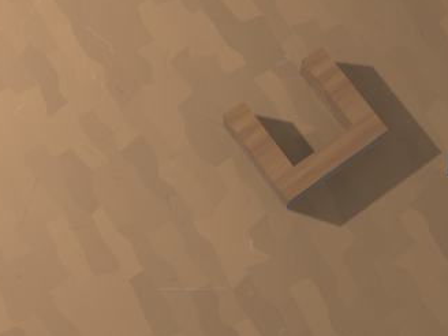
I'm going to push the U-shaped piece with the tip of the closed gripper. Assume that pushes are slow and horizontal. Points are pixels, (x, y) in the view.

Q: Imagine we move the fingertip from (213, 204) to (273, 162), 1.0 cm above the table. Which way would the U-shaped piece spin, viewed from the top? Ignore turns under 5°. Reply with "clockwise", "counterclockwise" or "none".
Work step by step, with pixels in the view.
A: In the view, it goes mostly right.
The center of mass is at (310, 135).
The push's line passes through the center of mass.
Pushing right, through the center of mass, slides it with almost no turn.
Answer: none
